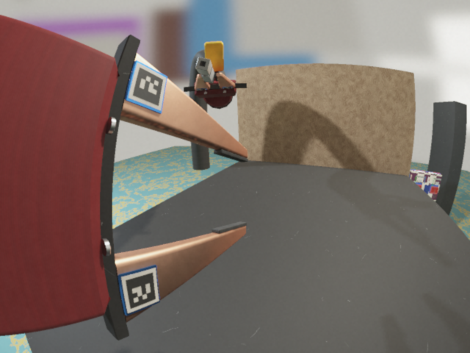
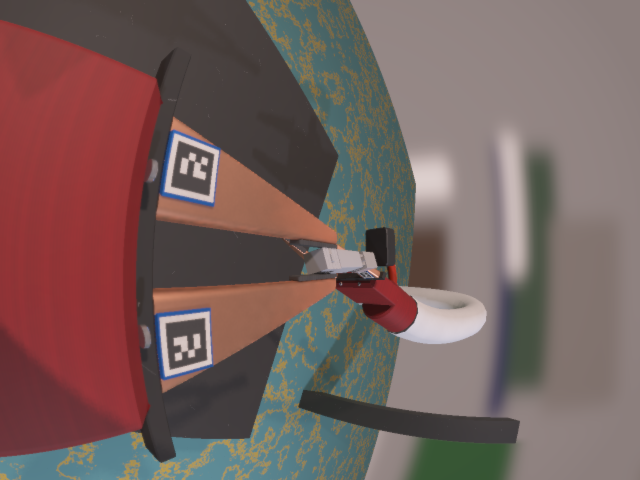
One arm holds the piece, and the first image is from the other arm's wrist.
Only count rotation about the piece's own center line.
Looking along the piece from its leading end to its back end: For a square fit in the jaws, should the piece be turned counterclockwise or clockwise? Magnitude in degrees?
counterclockwise, 18 deg

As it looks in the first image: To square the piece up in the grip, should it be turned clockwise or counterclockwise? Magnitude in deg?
counterclockwise, 18 deg

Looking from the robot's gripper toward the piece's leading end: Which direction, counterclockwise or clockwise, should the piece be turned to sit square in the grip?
clockwise
